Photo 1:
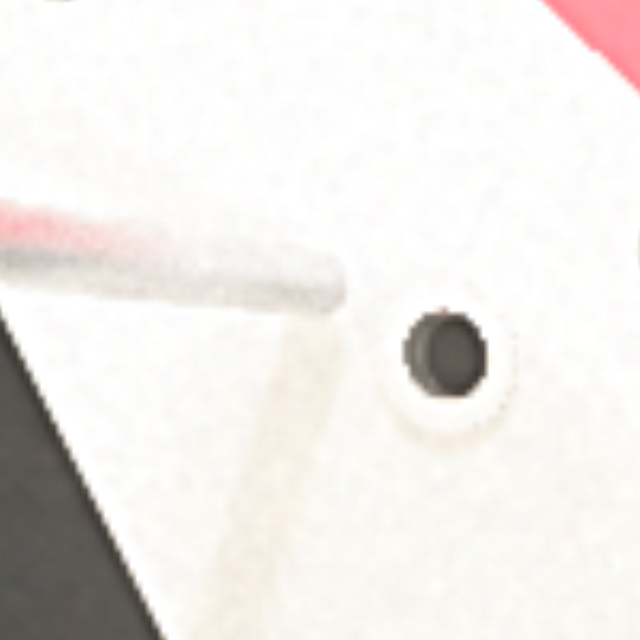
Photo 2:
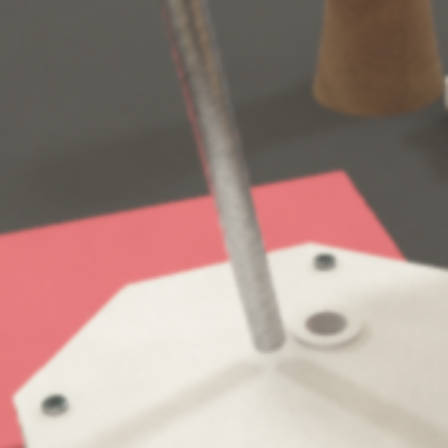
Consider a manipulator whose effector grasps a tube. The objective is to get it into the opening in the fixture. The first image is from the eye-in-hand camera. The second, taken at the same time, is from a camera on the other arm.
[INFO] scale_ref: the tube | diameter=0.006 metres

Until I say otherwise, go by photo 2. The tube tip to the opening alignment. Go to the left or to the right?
Right
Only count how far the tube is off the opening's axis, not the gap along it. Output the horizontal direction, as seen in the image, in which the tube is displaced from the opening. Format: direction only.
left
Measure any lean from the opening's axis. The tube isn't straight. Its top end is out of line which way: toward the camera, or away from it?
toward
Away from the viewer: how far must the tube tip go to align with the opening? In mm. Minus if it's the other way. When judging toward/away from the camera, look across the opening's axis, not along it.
+7
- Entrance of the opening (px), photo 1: (445, 354)
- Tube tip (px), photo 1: (317, 282)
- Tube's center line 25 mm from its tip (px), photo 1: (209, 269)
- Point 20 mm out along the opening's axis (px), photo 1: (430, 353)
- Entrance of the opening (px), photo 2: (326, 323)
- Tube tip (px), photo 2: (268, 339)
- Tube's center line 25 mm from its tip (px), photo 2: (241, 233)
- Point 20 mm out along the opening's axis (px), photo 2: (322, 223)
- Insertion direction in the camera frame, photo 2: [0.07, 0.79, 0.61]
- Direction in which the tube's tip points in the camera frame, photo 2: [0.18, 0.62, 0.76]
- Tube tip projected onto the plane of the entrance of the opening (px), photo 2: (269, 351)
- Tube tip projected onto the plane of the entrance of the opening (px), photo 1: (320, 283)
